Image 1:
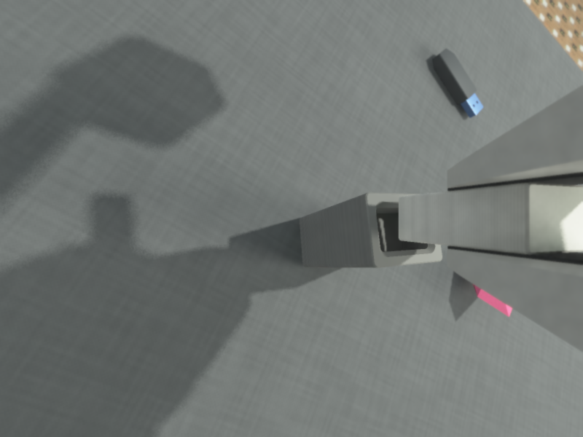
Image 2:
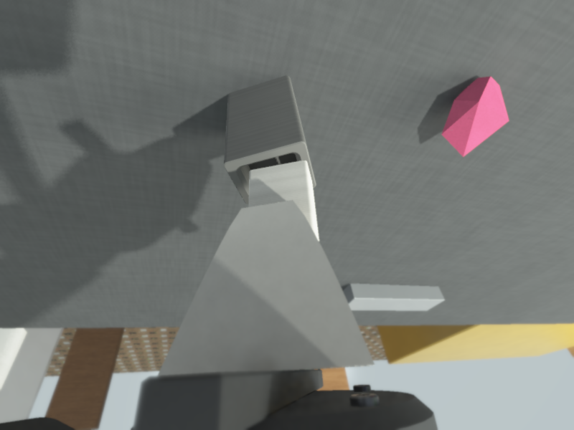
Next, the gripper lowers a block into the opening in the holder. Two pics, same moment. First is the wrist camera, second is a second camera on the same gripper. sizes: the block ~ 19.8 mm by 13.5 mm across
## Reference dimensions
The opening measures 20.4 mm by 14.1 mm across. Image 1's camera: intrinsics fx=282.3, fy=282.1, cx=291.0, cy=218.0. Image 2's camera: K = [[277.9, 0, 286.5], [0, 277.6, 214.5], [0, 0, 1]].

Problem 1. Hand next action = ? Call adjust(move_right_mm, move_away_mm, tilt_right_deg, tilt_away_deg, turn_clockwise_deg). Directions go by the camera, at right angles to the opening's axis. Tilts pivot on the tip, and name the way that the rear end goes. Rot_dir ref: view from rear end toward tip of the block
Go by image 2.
adjust(-3.3, 3.2, 4, -10, -1)
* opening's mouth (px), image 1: (406, 228)
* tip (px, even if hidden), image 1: (423, 218)
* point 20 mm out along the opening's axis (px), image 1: (465, 218)
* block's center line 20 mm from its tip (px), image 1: (484, 218)
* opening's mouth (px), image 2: (272, 176)
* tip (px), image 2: (281, 176)
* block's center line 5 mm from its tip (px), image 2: (282, 188)
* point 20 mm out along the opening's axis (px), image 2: (277, 218)
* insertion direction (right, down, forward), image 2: [-0.10, -0.77, 0.63]
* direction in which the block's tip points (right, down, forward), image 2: [-0.05, -0.87, 0.49]
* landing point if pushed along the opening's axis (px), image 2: (280, 169)
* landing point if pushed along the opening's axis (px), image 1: (414, 220)

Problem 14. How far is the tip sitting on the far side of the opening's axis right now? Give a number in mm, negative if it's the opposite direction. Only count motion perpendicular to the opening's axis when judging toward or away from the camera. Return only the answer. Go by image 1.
4.1

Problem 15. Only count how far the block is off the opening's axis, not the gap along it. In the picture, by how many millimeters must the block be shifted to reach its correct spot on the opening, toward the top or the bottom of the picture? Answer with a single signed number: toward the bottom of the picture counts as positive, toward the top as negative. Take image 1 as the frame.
+2.1 mm

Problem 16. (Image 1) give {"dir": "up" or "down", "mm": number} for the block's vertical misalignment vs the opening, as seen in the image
{"dir": "up", "mm": 2.1}
